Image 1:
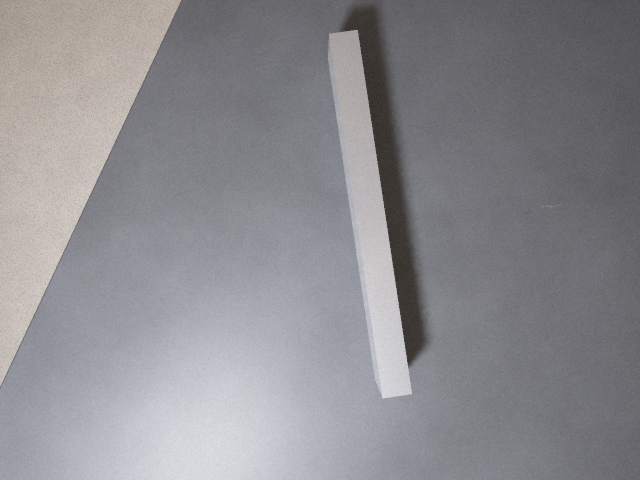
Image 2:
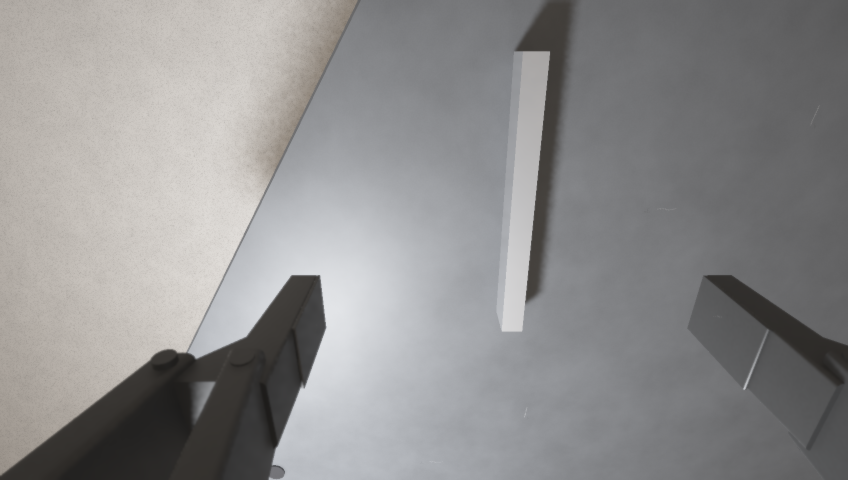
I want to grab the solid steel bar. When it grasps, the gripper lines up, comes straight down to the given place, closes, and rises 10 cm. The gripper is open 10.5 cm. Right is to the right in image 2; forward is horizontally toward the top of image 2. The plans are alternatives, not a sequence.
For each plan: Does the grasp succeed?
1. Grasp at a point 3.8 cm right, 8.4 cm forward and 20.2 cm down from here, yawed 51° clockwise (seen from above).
No.
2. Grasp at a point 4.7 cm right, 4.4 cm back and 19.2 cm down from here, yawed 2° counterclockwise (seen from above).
Yes.
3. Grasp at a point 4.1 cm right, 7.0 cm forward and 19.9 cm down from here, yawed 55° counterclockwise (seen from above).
No.
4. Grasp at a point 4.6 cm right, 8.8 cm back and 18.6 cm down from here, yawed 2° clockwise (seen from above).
No.
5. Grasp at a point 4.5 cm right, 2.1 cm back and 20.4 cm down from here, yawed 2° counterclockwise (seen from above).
Yes.
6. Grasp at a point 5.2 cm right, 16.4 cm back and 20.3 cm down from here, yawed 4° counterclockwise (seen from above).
No.
